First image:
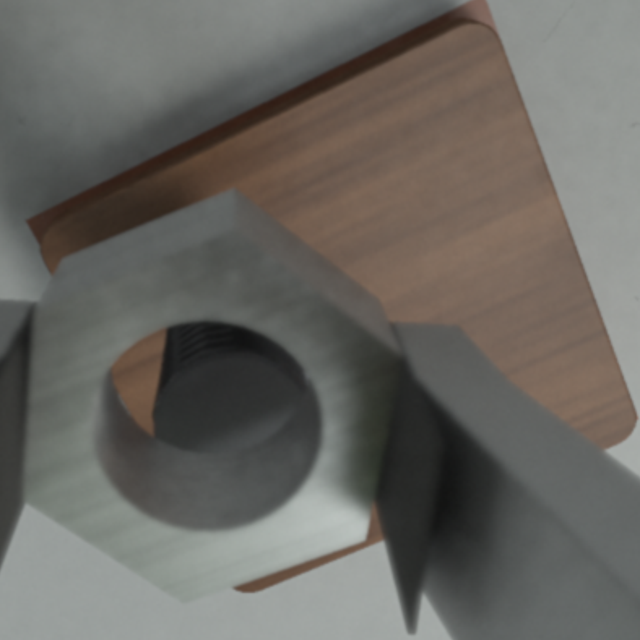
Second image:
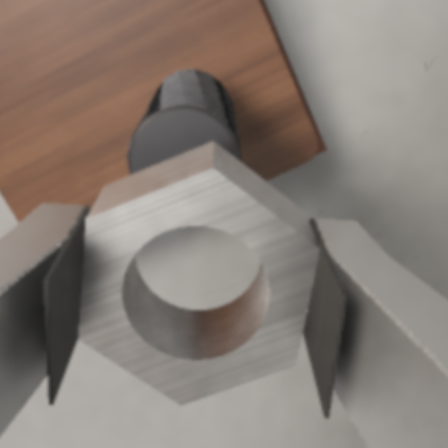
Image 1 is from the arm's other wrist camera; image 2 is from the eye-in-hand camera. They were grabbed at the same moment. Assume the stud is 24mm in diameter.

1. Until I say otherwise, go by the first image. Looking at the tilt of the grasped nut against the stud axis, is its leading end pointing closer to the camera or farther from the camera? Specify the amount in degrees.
0.0 deg

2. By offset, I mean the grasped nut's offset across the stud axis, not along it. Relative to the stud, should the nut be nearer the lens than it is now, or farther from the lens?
Farther

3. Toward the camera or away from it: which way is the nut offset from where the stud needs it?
Toward

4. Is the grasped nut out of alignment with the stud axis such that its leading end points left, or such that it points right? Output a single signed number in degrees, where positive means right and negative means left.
-0.1

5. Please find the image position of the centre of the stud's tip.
(234, 430)

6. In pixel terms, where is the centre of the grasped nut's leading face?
(210, 363)

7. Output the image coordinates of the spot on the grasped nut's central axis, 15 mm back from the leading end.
(208, 410)

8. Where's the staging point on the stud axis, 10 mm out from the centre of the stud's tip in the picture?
(235, 461)

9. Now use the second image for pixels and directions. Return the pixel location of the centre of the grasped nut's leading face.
(198, 252)

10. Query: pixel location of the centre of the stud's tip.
(184, 163)

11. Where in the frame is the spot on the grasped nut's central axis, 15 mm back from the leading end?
(196, 283)

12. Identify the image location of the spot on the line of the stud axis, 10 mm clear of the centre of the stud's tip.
(182, 175)

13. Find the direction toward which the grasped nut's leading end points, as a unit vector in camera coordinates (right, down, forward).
[0.00, -0.40, 0.92]

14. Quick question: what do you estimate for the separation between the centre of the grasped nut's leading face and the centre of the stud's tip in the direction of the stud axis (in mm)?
12.5

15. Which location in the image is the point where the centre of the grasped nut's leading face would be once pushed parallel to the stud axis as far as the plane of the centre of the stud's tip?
(199, 231)

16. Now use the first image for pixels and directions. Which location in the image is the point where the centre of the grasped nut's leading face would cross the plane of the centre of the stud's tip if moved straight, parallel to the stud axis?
(212, 331)
